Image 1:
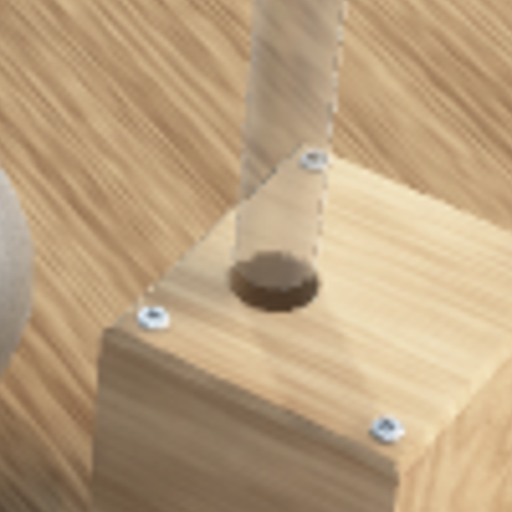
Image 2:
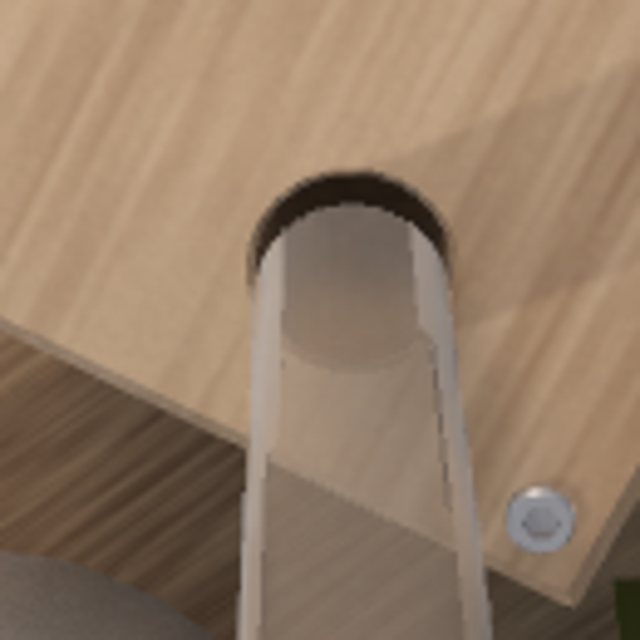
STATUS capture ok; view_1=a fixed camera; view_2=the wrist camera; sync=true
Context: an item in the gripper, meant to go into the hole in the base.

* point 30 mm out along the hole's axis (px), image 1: (291, 122)
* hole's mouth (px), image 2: (353, 271)
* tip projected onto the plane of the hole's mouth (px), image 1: (273, 281)
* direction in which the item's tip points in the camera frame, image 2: [0.04, -0.21, 0.98]
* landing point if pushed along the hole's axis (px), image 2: (352, 273)
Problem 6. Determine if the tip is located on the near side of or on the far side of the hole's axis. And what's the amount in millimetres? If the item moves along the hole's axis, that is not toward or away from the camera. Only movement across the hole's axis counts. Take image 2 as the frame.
0 mm
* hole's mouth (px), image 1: (273, 281)
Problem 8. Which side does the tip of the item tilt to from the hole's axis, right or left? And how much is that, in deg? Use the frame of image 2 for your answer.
left, 2.1°
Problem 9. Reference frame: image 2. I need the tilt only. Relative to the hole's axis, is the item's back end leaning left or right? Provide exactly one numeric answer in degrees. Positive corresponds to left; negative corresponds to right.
-2.1
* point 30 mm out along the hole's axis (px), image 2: (340, 453)
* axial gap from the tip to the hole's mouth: 4 mm
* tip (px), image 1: (275, 263)
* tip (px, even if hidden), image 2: (351, 291)
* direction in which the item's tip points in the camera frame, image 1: [0.01, 0.70, 0.71]
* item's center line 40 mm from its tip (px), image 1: (295, 52)
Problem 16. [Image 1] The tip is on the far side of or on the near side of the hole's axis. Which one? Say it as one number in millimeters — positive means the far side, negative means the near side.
0
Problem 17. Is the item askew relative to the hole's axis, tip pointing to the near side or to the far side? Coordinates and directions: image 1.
far side
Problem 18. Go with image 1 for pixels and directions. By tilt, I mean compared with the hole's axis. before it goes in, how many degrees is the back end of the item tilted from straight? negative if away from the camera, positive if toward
+2.1°
